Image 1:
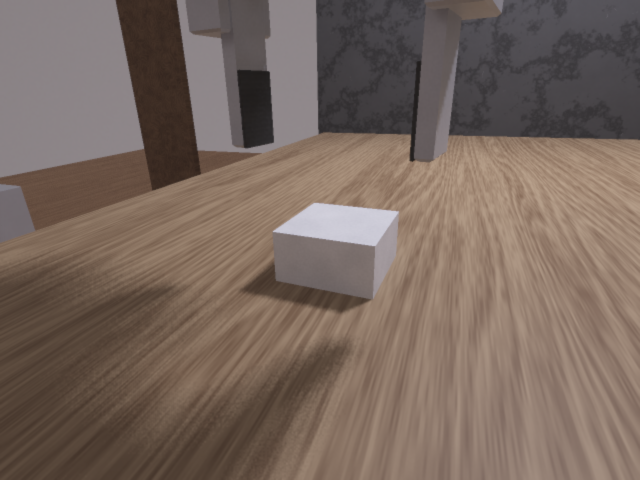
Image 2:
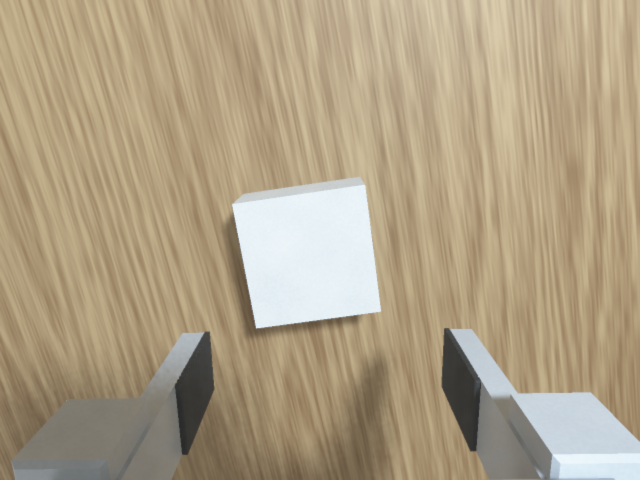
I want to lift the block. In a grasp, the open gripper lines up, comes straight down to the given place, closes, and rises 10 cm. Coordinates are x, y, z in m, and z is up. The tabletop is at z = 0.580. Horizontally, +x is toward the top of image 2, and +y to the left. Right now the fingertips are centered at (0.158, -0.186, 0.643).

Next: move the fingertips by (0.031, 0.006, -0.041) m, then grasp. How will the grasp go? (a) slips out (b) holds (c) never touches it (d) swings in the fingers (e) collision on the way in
b

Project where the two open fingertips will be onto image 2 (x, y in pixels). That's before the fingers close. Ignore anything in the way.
(215, 229) and (403, 226)

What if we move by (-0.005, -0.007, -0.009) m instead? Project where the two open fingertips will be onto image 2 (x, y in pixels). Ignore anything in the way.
(239, 360) and (454, 358)

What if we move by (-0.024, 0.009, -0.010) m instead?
(197, 410) and (405, 407)
